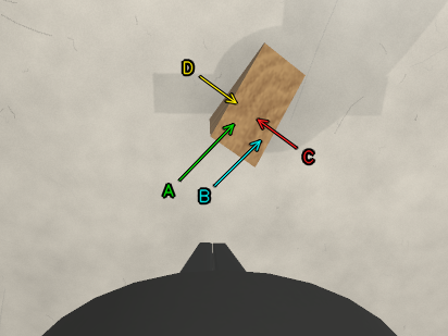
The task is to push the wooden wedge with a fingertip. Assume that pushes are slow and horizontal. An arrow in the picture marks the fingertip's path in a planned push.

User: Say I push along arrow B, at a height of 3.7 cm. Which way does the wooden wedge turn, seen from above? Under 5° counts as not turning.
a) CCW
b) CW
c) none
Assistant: a
